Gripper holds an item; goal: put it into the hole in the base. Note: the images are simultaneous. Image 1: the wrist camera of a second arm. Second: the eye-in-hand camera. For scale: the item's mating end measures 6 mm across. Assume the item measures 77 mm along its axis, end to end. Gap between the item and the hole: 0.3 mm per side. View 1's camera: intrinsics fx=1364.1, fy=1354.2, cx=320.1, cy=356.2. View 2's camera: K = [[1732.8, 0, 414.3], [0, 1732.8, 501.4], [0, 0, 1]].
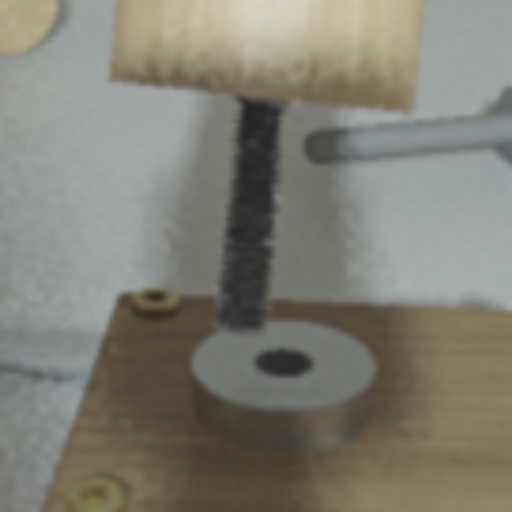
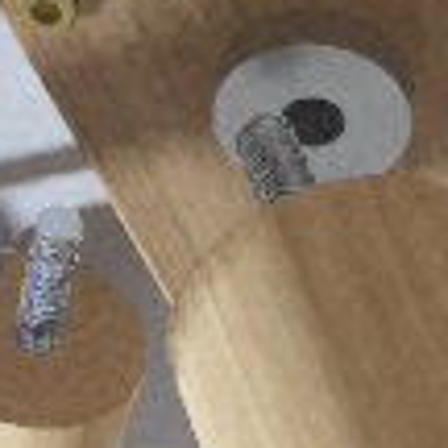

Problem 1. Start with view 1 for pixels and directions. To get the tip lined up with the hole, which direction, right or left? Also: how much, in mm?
5 mm right
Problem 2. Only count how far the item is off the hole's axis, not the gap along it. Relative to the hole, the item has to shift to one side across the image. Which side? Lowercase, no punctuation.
right
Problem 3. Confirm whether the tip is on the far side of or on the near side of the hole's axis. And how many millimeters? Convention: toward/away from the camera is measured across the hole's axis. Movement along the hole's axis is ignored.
3 mm to the near side
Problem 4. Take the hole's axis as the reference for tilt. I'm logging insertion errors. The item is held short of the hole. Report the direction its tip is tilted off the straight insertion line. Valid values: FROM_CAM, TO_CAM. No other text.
TO_CAM
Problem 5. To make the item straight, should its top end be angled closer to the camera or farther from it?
It should be angled closer to the camera.
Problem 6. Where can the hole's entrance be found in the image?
(283, 362)
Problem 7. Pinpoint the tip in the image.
(240, 329)
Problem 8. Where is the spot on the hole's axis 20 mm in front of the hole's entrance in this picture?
(289, 190)
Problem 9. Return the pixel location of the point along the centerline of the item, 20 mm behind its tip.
(258, 136)
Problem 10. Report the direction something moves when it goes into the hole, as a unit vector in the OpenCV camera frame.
[-0.04, 0.87, 0.48]
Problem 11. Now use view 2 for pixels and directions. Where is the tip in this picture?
(262, 135)
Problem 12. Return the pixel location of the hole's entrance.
(312, 122)
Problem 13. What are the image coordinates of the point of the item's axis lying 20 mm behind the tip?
(324, 280)
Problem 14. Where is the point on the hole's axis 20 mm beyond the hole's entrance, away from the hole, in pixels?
(305, 273)
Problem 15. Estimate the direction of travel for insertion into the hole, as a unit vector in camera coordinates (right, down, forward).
[0.00, -0.82, 0.57]
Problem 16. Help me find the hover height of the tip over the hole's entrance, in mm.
6
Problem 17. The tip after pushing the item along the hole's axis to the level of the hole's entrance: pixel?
(265, 95)
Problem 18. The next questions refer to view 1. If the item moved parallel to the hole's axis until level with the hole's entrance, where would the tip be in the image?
(239, 375)
